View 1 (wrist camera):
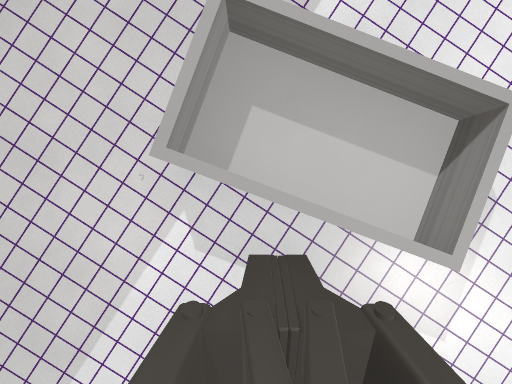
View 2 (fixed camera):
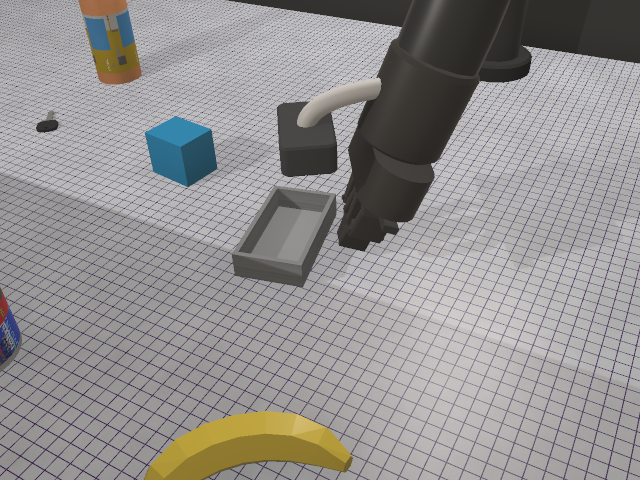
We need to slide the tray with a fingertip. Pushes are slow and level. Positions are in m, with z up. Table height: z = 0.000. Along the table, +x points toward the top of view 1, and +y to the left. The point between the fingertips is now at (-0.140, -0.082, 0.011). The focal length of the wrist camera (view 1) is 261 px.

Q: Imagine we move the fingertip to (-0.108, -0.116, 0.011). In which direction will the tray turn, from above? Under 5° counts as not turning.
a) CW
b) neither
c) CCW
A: c

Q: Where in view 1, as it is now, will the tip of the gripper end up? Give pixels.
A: (372, 189)
